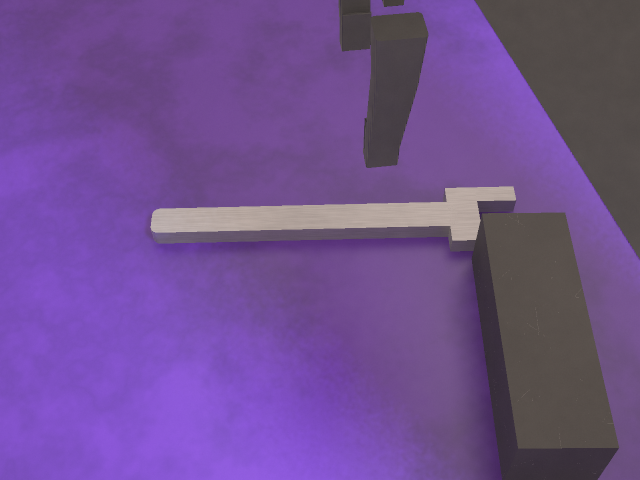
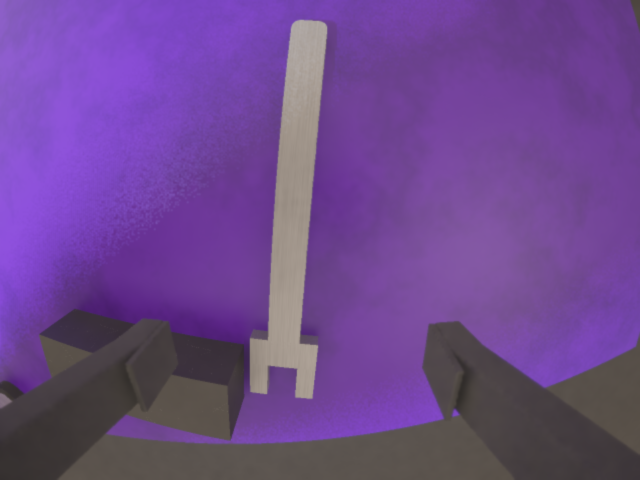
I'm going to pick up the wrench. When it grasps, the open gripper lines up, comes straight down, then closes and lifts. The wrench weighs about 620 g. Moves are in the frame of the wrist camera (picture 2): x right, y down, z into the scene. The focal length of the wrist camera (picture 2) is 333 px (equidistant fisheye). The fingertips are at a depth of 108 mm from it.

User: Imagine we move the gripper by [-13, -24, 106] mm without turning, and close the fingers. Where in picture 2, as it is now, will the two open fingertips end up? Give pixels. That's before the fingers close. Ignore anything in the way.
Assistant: [221, 259] and [356, 259]

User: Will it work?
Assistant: Yes.

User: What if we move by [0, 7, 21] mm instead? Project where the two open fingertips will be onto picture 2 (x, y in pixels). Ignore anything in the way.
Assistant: [195, 343] and [408, 345]

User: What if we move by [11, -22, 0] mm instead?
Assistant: [199, 285] and [457, 284]

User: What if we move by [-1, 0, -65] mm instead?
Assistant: [48, 426] and [521, 452]

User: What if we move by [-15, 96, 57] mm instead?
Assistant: [208, 457] and [355, 465]
